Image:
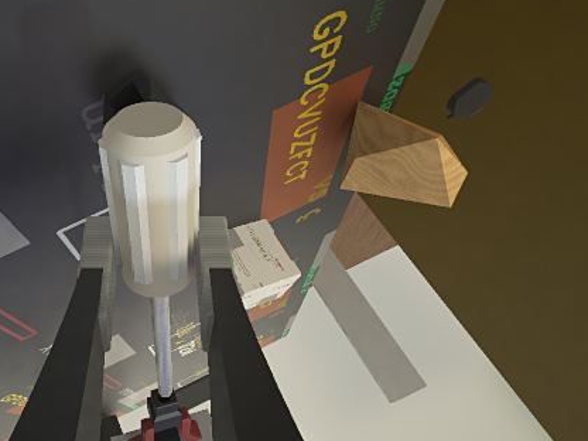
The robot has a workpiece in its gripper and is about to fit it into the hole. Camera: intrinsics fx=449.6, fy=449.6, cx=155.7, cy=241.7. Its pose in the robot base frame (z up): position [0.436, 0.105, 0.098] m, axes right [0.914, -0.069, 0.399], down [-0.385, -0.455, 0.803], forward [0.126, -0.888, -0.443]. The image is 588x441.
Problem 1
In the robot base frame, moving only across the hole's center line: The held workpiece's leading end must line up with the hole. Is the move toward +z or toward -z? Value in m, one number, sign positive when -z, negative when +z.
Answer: 0.002
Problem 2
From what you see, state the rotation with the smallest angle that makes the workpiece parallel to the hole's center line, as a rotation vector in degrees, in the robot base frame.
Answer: [2, -1, -2]
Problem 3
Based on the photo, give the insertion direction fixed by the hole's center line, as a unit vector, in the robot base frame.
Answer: [-0.18, -0.96, 0.24]
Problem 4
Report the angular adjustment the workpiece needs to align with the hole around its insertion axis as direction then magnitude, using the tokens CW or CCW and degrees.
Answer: CCW 16
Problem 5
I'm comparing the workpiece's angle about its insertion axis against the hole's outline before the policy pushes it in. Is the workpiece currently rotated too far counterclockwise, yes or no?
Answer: No.
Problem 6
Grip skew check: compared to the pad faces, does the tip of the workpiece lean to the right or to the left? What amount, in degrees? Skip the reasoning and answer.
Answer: 3° right
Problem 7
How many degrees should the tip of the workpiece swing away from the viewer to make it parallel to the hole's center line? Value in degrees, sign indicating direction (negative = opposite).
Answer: 1
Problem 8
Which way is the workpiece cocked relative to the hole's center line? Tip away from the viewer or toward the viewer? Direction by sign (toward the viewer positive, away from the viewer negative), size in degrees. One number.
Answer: 1
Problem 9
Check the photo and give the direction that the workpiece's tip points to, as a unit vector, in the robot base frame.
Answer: [-0.14, -0.95, 0.27]
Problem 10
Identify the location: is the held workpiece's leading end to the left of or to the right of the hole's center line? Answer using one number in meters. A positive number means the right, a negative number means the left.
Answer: 0.000
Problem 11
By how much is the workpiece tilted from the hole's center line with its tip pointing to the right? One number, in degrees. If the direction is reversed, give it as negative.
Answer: 3
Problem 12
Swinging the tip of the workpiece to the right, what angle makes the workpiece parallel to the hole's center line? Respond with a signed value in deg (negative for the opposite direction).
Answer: -3
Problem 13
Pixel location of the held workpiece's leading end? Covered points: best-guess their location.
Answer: (165, 391)
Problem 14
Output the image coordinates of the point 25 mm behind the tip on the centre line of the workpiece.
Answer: (163, 361)
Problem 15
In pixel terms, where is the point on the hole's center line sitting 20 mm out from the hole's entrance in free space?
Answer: (164, 375)
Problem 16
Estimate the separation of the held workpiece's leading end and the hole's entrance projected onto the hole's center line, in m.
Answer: 0.008
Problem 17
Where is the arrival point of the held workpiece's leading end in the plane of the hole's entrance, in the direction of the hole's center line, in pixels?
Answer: (165, 400)
